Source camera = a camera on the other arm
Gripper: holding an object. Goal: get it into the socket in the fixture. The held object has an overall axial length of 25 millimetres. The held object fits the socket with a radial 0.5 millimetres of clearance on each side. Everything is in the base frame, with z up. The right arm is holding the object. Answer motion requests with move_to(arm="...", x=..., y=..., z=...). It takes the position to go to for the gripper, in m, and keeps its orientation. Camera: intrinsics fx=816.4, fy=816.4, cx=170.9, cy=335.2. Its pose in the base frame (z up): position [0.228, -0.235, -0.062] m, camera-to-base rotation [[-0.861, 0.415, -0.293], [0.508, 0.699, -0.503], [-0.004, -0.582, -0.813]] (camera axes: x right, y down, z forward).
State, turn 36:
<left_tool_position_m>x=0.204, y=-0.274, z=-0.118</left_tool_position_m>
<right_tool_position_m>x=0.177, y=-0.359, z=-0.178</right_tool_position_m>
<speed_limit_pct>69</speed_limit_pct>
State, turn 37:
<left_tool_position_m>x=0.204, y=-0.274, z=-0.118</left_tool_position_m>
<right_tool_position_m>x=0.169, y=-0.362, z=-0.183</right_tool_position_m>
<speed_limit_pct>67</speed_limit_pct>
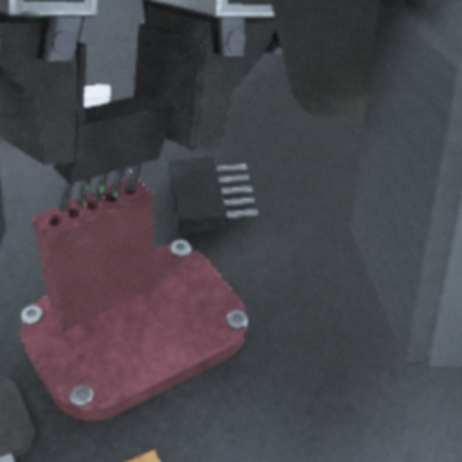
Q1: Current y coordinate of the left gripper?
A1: -0.274
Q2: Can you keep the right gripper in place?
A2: move_to(arm="right", x=0.169, y=-0.362, z=-0.183)
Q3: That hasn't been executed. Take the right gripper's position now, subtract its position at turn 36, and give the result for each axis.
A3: x=-0.008, y=-0.003, z=-0.005
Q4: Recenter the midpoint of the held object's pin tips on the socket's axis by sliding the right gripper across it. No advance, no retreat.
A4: move_to(arm="right", x=0.169, y=-0.366, z=-0.183)
